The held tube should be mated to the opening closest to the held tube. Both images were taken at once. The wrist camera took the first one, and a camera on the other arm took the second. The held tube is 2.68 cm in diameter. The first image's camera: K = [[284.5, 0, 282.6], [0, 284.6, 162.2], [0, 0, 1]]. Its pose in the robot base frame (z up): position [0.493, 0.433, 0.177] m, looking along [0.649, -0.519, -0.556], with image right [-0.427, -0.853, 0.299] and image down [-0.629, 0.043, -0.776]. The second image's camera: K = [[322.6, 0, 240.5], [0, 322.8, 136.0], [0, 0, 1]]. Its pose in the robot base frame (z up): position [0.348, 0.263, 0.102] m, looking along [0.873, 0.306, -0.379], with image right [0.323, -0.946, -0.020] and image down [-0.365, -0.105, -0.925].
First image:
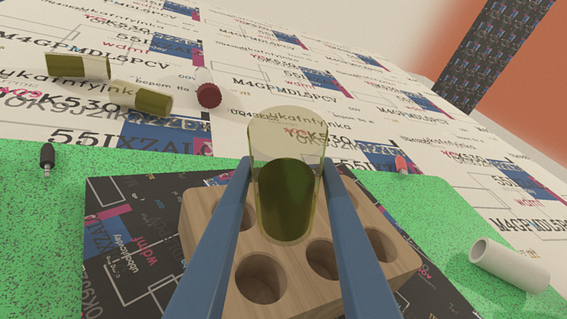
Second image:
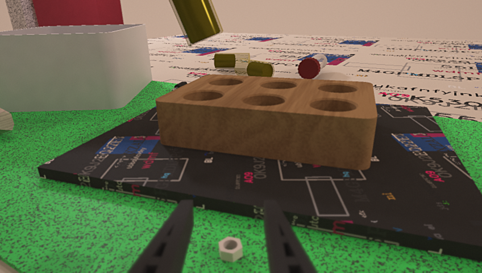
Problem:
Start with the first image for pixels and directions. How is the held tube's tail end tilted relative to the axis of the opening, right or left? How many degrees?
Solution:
Left, 12 degrees
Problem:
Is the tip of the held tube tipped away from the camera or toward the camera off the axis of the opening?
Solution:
Away
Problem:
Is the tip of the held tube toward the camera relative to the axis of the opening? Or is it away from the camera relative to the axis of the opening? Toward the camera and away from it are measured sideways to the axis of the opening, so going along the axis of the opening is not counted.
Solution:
Away
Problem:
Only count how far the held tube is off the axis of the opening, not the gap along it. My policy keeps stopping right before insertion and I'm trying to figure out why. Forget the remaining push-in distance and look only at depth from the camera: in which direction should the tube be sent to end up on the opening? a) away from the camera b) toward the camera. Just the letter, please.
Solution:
b
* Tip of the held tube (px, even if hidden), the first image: (285, 221)
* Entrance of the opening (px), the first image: (262, 276)
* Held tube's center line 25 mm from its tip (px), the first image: (286, 190)
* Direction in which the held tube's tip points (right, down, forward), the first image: [0.00, 0.67, 0.74]
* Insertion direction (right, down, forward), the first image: [-0.30, 0.78, 0.56]
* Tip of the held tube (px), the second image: (206, 39)
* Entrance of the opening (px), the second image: (203, 94)
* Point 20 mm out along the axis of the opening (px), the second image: (201, 67)
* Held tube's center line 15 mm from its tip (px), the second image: (197, 18)
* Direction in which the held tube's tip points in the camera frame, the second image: [0.37, 0.88, 0.30]
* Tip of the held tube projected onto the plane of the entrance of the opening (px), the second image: (209, 93)
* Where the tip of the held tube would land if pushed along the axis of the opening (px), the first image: (264, 267)
